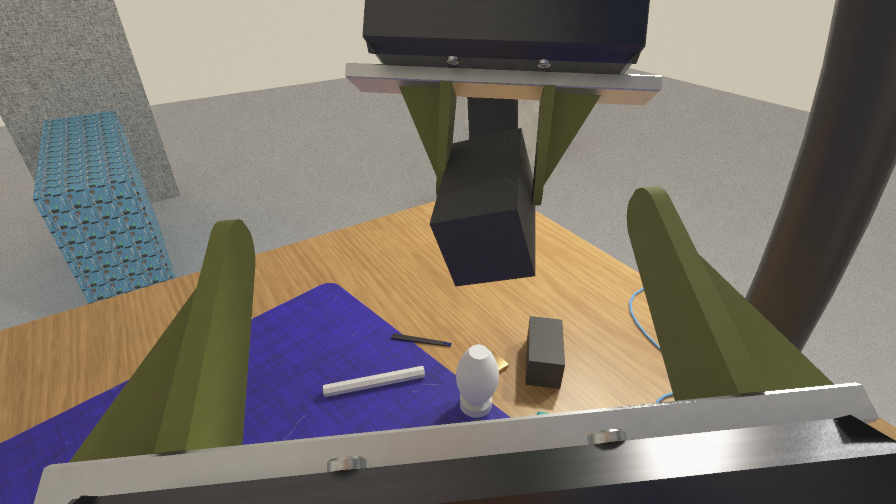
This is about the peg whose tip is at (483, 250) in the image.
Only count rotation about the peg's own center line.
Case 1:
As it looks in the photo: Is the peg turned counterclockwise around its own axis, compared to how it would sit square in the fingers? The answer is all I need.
Yes
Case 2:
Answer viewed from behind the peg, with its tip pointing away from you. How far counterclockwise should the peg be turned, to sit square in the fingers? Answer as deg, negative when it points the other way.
17
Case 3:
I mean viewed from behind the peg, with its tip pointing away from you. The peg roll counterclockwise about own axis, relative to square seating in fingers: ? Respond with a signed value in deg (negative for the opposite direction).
-17
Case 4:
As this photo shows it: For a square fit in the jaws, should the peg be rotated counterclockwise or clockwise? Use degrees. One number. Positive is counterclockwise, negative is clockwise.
-17
